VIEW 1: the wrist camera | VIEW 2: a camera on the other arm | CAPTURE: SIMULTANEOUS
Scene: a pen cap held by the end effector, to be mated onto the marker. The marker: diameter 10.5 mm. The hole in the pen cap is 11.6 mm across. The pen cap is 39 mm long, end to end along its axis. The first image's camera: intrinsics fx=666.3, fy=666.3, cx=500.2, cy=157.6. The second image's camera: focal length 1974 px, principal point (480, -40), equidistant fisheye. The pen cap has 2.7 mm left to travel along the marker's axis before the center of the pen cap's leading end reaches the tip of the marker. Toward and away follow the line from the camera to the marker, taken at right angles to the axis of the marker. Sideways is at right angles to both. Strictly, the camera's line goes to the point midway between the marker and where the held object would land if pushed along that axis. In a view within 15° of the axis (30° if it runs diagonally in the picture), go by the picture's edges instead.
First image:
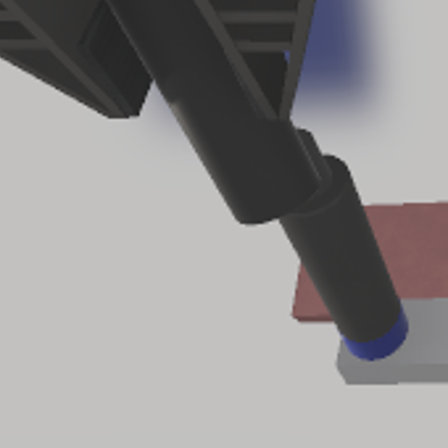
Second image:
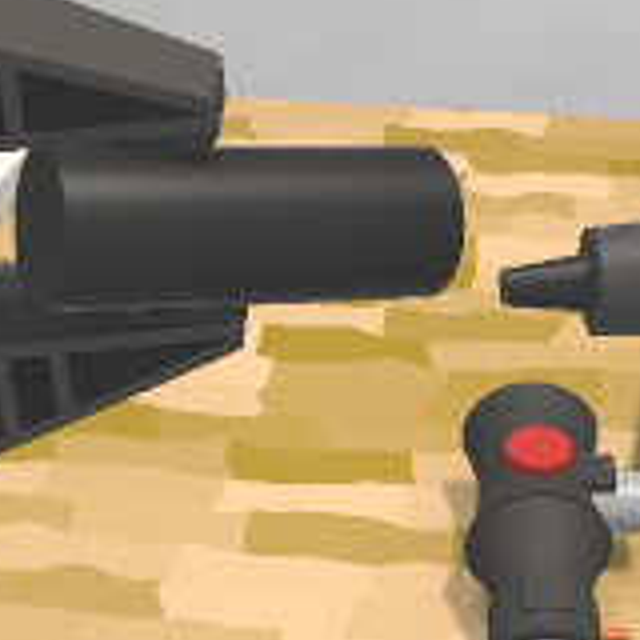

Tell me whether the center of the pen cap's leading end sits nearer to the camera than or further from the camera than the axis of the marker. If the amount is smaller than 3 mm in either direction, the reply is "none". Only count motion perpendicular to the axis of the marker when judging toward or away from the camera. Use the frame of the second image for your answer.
Further
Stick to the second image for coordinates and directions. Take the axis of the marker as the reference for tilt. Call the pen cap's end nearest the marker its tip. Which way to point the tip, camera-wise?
Toward the camera.
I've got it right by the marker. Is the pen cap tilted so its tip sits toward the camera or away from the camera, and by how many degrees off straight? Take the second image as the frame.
Tip away from the camera, 21°
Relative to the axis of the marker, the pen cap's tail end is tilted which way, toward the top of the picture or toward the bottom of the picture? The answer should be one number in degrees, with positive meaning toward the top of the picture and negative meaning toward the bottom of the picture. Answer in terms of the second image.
1
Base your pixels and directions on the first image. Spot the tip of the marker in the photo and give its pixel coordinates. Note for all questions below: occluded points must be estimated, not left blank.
(277, 117)
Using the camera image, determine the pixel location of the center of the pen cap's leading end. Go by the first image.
(278, 198)
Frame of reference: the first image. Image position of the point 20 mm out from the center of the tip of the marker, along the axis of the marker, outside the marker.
(238, 31)
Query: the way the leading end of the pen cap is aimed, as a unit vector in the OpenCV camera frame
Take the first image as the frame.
[0.29, 0.84, 0.46]
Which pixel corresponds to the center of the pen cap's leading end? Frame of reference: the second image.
(427, 221)
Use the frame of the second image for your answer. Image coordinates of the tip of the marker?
(502, 288)
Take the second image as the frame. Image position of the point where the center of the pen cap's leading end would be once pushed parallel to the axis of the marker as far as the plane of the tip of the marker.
(455, 220)
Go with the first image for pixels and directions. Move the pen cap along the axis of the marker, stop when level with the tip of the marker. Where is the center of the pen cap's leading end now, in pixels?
(284, 208)
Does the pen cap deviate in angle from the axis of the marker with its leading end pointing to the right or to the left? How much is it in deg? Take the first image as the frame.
Right, 1 degree
